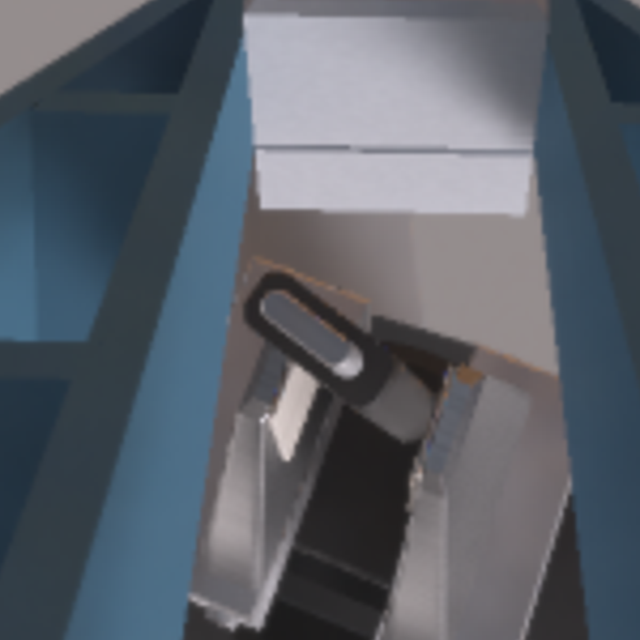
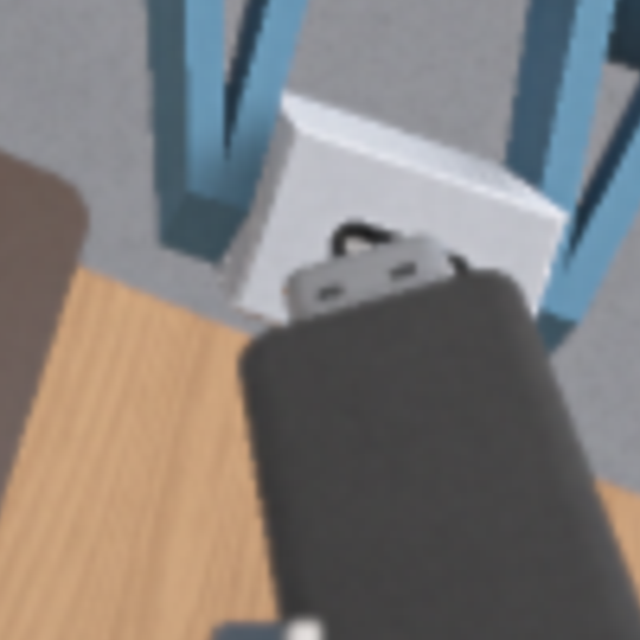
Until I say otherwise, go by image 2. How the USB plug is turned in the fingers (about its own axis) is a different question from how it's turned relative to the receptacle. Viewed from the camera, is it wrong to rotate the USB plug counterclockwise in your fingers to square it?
Yes
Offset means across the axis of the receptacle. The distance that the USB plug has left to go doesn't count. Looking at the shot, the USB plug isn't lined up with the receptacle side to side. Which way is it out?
Left
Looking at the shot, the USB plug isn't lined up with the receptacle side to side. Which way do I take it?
Right
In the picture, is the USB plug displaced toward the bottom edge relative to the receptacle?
No
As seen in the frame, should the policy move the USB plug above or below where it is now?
Below
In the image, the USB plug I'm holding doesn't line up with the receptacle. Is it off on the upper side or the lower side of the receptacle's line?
upper
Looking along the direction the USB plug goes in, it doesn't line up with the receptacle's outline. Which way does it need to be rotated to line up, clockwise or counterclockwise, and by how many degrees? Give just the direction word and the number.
clockwise 35.9
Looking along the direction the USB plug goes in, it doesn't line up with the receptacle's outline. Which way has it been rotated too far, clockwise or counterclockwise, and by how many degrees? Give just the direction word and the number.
counterclockwise 35.9
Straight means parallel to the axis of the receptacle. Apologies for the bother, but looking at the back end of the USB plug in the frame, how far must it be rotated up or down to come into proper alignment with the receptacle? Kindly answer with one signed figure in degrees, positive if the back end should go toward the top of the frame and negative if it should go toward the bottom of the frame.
+19.1°
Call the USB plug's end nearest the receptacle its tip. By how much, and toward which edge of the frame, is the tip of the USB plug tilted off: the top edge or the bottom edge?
19.1° toward the top edge
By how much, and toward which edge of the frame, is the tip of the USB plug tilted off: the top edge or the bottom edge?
19.1° toward the top edge
